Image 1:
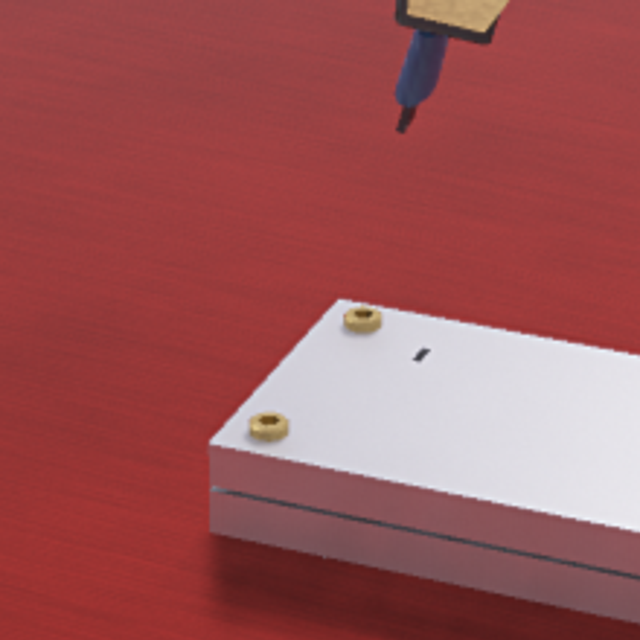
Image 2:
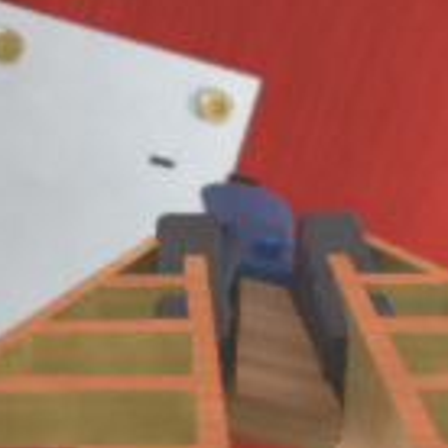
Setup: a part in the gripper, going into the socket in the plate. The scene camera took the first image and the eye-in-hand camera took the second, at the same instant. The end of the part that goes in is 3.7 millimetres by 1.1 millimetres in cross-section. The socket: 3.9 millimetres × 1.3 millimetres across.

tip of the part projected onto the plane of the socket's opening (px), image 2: (178, 142)
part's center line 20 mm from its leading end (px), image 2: (254, 259)
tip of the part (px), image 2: (240, 179)
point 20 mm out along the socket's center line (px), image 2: (199, 188)
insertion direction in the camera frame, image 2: [-0.22, -0.22, 0.95]

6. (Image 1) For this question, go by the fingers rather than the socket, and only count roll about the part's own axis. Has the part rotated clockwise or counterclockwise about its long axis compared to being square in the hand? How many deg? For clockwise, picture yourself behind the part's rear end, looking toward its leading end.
Hard to tell from this view: probably between 41.0° clockwise and 10.0° clockwise. A closer look or another angle would help.
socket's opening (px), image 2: (162, 162)
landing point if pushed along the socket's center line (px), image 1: (399, 345)
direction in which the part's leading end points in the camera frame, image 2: [0.00, -0.44, 0.90]
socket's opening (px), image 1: (421, 354)

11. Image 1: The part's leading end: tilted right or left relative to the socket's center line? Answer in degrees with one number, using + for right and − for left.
-12.6

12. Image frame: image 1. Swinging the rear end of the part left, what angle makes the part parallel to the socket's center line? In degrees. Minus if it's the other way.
12.6
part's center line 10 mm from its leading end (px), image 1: (424, 59)

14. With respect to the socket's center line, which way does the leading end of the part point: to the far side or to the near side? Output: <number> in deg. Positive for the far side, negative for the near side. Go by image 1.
13.9

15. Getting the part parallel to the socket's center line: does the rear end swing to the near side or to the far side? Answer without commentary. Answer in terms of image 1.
far side

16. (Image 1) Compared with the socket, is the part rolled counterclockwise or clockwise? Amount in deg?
Hard to tell from this view: probably between 8.0° clockwise and 23.0° counterclockwise. I'd look again from closer, or from another side.
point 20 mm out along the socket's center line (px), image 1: (425, 208)
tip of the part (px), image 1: (404, 125)
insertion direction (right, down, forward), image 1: [-0.02, 0.84, 0.54]
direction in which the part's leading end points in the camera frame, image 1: [-0.24, 0.67, 0.71]

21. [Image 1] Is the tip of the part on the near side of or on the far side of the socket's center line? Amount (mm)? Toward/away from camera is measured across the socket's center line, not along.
2.5 mm to the far side

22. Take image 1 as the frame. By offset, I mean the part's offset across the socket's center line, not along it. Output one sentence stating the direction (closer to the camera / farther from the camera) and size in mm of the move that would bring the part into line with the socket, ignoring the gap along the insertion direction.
Move it 2.5 mm closer to the camera.
